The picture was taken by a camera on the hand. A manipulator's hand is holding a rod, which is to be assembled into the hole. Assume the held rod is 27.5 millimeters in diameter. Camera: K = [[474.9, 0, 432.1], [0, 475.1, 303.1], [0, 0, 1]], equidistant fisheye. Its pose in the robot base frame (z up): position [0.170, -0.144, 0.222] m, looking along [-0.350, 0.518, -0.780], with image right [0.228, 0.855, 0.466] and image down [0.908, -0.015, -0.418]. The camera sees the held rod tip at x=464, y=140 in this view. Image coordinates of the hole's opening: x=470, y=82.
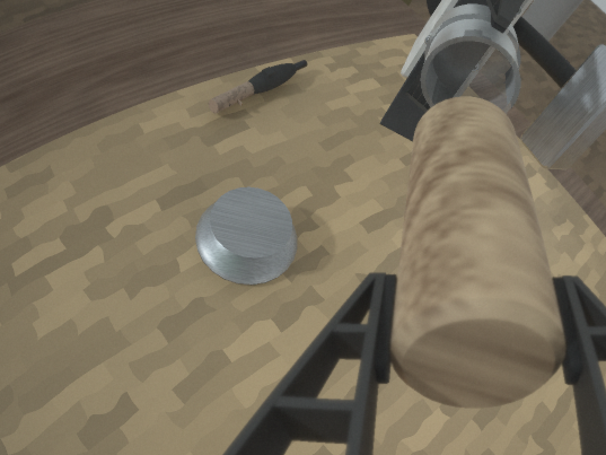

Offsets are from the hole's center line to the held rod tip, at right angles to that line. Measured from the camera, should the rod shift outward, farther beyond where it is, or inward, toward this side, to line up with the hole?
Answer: Inward
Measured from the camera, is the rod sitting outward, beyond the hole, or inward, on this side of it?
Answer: Outward
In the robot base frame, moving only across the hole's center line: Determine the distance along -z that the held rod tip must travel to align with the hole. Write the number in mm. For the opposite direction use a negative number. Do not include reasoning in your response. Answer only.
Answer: -6.1
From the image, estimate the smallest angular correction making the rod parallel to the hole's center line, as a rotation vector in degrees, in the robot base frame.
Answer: [2, 2, -3]
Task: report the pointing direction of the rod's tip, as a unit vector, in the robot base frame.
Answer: [-0.90, 0.38, -0.22]
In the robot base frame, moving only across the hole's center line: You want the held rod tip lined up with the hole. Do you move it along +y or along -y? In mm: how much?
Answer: -y, 2.2 mm
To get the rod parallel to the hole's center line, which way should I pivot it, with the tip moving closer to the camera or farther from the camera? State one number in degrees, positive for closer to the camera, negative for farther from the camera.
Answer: 1
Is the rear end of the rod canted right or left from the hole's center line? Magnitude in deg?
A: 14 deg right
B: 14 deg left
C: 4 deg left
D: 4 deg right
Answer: D
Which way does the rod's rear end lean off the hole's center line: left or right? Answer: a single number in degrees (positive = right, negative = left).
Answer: 4
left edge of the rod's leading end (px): x=421, y=137
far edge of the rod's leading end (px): x=461, y=176
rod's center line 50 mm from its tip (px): x=473, y=263
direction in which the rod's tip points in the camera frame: [0.02, -0.73, 0.68]
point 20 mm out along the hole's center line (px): x=468, y=108
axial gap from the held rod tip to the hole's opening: 26.3 mm
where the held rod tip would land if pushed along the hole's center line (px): x=468, y=102
